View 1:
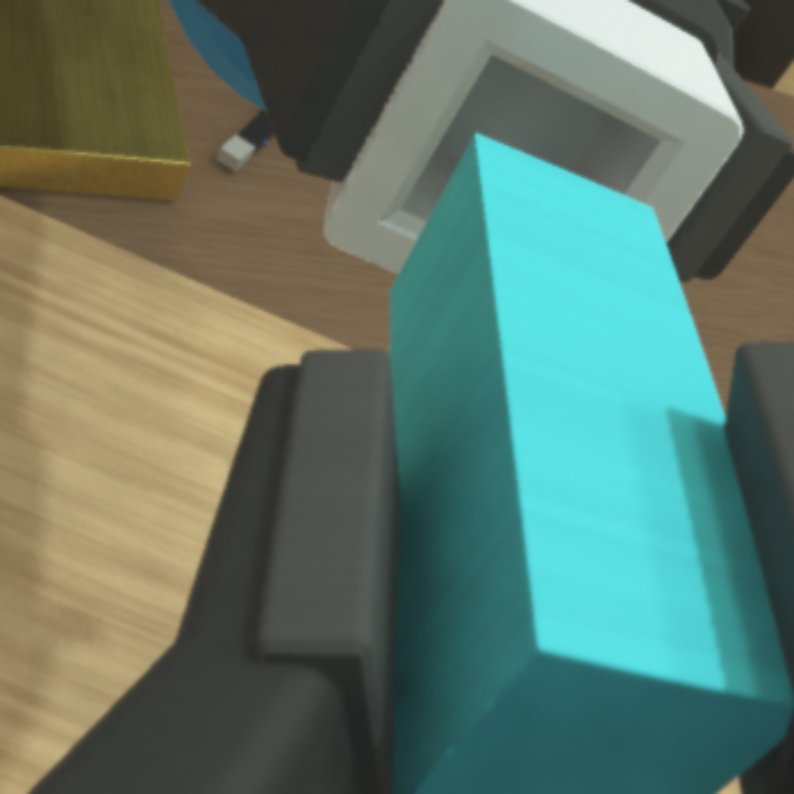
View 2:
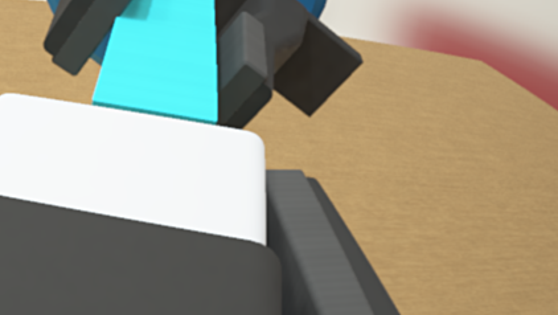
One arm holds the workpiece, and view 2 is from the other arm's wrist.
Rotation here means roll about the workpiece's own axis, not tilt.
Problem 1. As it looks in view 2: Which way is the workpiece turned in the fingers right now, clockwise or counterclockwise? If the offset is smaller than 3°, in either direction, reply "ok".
counterclockwise

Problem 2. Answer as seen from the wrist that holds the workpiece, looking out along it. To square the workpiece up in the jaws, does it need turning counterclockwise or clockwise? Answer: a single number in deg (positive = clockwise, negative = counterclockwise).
-27

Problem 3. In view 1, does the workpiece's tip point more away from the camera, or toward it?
away

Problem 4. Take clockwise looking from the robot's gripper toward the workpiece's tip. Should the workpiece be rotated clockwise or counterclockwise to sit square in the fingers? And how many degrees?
27° counterclockwise
